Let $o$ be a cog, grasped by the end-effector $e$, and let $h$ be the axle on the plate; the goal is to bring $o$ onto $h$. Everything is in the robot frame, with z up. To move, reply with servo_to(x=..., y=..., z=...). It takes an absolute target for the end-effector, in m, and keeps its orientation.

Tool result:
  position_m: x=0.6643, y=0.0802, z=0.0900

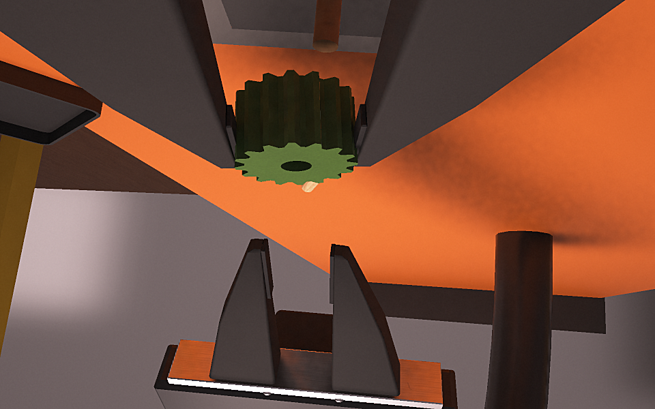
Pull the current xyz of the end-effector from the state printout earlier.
x=0.6643, y=0.0802, z=0.0900
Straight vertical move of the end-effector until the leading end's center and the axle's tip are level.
servo_to(x=0.6643, y=0.0802, z=0.0698)
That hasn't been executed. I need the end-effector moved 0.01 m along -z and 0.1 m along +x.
servo_to(x=0.7643, y=0.0802, z=0.0800)
